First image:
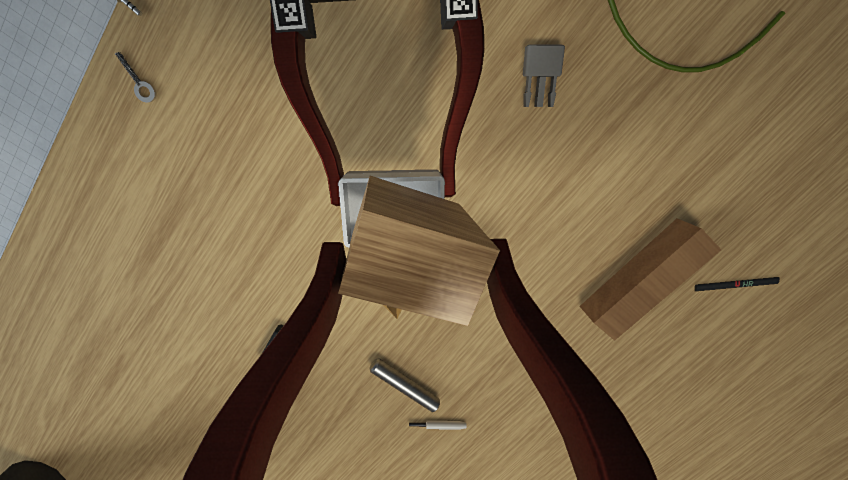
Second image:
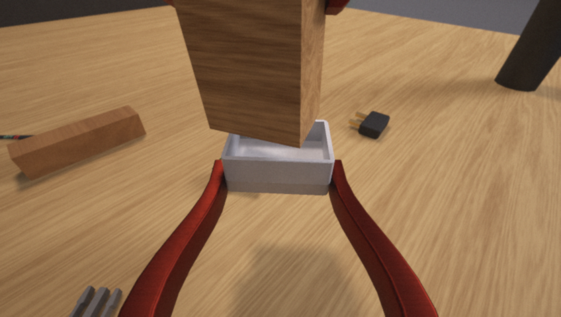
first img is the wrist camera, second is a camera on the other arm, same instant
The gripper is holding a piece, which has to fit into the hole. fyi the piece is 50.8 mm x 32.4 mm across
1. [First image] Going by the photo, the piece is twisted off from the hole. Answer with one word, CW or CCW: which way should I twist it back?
CCW
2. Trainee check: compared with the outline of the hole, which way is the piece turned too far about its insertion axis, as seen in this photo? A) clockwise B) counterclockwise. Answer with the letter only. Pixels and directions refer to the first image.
A
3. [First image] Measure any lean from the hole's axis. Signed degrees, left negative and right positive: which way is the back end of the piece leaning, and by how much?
+3°
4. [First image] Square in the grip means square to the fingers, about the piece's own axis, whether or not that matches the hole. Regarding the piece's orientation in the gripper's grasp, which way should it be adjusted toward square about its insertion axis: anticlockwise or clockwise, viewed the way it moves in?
Anticlockwise
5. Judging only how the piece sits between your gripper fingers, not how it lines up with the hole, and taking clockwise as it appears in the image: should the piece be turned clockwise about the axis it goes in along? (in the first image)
No
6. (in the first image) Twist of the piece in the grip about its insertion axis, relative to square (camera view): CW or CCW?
CW
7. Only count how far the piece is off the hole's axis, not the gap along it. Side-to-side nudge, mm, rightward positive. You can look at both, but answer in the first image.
-7.4 mm
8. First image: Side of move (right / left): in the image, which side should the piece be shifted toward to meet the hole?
Left
